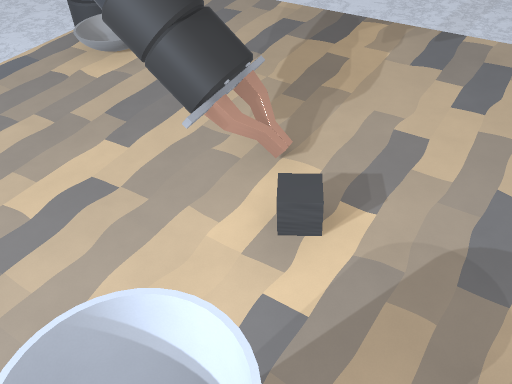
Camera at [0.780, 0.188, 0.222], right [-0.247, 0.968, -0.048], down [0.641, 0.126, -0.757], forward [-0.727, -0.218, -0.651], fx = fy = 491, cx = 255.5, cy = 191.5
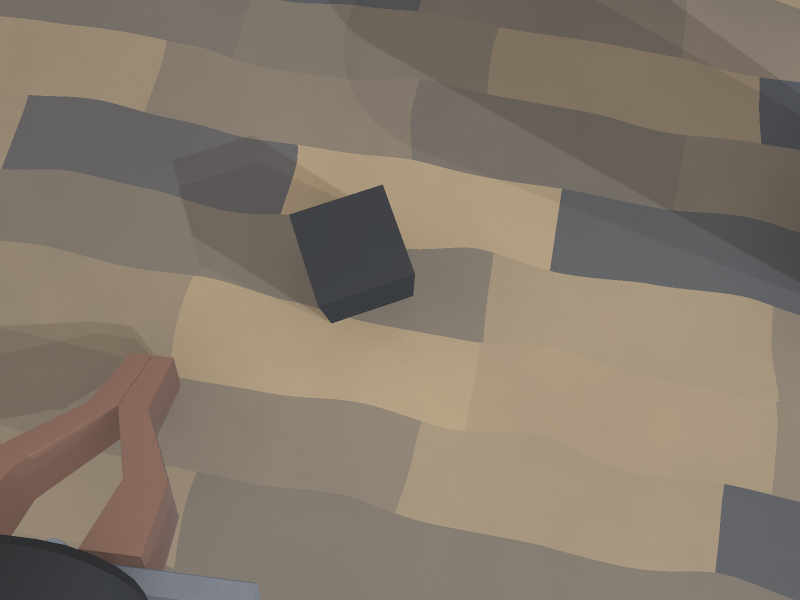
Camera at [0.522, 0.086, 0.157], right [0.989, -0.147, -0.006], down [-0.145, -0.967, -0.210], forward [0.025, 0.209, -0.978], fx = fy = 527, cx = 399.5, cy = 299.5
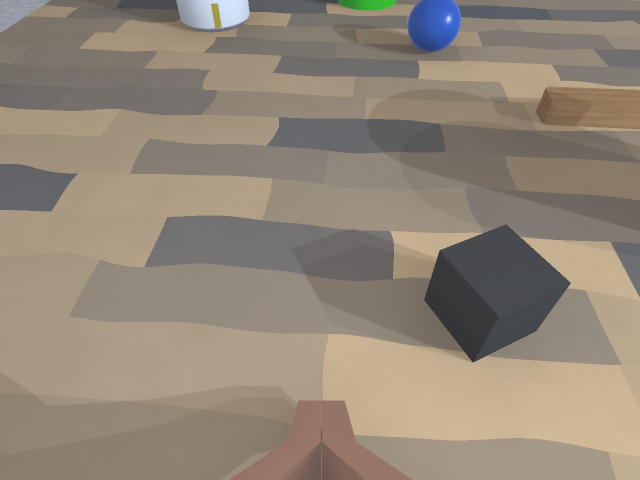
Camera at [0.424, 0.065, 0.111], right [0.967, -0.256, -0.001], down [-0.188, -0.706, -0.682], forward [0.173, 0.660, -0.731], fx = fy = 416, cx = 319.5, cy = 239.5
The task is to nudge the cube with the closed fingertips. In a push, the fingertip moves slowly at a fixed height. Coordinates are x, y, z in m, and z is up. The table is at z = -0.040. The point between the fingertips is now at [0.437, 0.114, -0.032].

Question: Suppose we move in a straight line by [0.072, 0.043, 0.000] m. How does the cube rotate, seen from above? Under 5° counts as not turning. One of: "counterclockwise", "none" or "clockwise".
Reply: clockwise

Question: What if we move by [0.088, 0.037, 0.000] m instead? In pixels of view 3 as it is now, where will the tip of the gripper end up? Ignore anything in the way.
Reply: [495, 282]

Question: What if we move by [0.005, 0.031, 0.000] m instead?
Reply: [313, 337]

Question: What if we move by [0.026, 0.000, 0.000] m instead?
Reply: [393, 401]
